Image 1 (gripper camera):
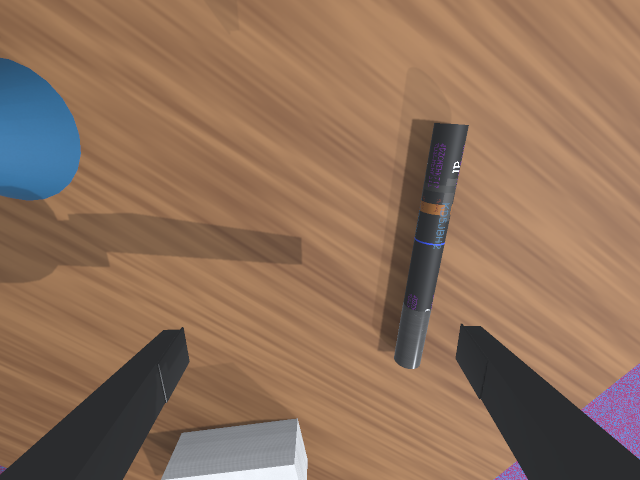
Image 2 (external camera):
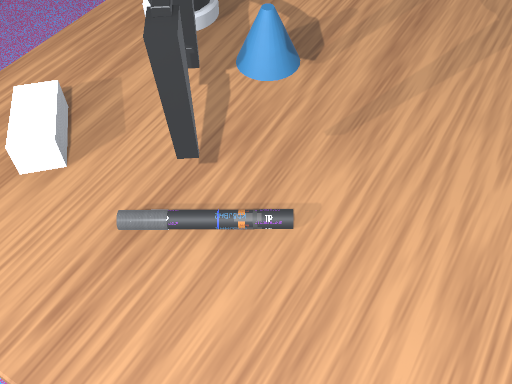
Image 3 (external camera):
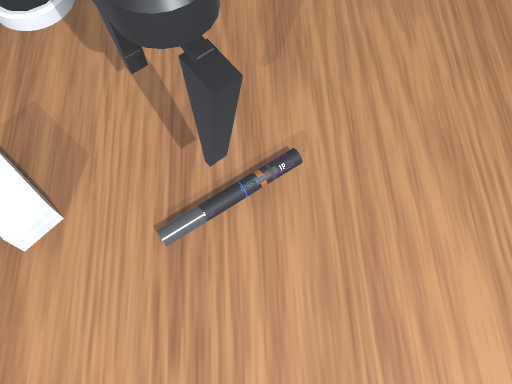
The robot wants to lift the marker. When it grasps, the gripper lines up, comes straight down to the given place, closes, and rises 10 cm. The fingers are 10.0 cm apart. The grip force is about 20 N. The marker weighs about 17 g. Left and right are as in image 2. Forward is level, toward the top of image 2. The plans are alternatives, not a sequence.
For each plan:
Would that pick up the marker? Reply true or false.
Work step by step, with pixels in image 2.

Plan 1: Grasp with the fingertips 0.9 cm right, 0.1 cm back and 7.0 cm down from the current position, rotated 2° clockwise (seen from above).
Open fingertips: [210, 130] and [206, 214]
Their height above the table: 0.6 cm
Way in: a finger hits the marker at [197, 211].
Answer: false

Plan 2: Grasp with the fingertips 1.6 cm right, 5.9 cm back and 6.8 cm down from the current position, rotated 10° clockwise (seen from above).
Open fingertips: [203, 274] and [222, 174]
Their height above the table: 0.7 cm
Way in: clear.
The fingers overlap it by 0.9 cm from their tips.
Width at the pads: 1.6 cm
Once gripped, the pads press on it head-on.
Weight: about 17 g
Center of mass: [205, 219], 0.6 cm horizontally from the middle of where it's gripped
The pads can hold that.
Answer: true

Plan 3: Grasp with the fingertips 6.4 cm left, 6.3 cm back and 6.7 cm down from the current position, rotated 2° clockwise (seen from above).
Open fingertips: [122, 178] and [103, 280]
Their height above the table: 0.8 cm
Way in: clear.
The fingers overlap it by 0.8 cm from their tips.
Width at the pads: 1.5 cm
Once gripped, the pads press on it head-on.
Weight: about 17 g
Center of mass: [205, 219], 6.9 cm horizontally from the middle of where it's gripped
The pads can hold that.
Answer: true

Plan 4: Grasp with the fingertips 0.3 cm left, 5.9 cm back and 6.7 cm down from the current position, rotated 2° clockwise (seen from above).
Open fingertips: [193, 174] and [186, 274]
Their height above the table: 0.8 cm
Way in: clear.
The fingers overlap it by 0.8 cm from their tips.
Width at the pads: 1.5 cm
Once gripped, the pads press on it head-on.
Weight: about 17 g
Center of mass: [205, 219], 1.3 cm horizontally from the middle of where it's gripped
The pads can hold that.
Answer: true

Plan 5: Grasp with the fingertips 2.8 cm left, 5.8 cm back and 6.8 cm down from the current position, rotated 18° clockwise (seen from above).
Open fingertips: [135, 272] and [180, 175]
Their height above the table: 0.7 cm
Way in: clear.
The fingers overlap it by 0.9 cm from their tips.
Width at the pads: 1.9 cm
Once gripped, the pads press on it head-on.
Weight: about 17 g
Center of mass: [205, 219], 3.5 cm horizontally from the middle of where it's gripped
The pads can hold that.
Answer: true
